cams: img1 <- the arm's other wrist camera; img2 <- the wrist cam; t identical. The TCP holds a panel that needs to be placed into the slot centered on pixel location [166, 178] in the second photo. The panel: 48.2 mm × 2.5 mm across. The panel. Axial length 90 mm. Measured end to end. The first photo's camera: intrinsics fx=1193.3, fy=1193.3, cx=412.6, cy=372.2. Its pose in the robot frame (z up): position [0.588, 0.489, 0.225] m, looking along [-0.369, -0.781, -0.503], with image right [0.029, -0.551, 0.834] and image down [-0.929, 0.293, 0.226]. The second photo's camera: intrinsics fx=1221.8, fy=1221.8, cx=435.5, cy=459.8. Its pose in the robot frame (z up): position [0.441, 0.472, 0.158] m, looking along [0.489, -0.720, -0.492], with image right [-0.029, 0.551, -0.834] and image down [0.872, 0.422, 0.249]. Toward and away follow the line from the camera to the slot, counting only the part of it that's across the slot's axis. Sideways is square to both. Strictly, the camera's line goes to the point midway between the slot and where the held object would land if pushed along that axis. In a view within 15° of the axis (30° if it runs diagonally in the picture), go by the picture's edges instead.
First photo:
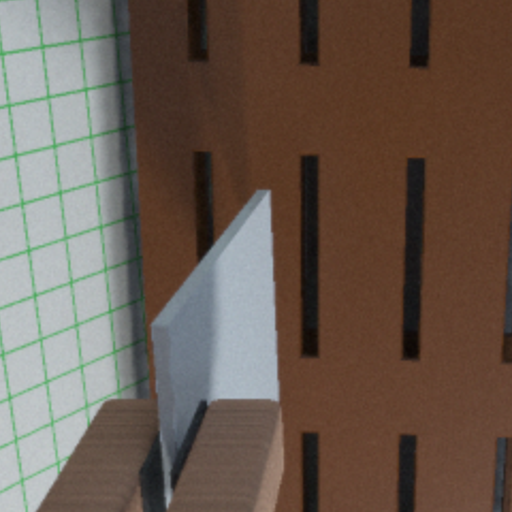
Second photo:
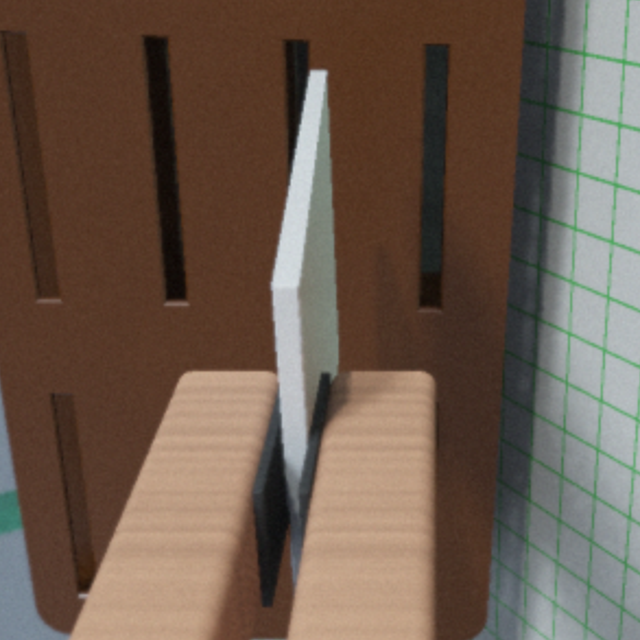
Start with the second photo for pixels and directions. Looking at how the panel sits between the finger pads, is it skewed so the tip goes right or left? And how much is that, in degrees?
left, 3°

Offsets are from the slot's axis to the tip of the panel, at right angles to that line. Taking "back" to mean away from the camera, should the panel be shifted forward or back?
back

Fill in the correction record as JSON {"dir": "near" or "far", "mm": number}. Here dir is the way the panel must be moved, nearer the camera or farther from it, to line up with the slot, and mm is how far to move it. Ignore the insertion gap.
{"dir": "far", "mm": 15.4}

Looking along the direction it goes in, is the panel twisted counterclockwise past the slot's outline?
Yes.

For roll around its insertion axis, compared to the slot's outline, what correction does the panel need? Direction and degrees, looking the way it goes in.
Clockwise 2°

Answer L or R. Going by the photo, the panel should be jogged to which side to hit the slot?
L

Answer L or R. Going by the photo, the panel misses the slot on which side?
R
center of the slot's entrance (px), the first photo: [413, 261]
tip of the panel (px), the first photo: [268, 298]
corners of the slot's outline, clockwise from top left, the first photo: [407, 157], [425, 158], [418, 359], [401, 358]
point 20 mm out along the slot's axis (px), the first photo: [413, 287]
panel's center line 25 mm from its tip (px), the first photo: [248, 335]
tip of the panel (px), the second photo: [325, 218]
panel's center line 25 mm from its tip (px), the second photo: [320, 273]
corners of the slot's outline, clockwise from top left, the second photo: [143, 37], [167, 38], [187, 303], [165, 303]
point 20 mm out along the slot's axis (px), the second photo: [143, 211]
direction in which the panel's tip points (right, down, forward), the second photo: [-0.05, -0.50, 0.87]
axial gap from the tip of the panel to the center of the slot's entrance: 25.9 mm
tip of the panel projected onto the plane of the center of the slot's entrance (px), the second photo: [336, 174]
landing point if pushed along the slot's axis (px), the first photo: [280, 264]
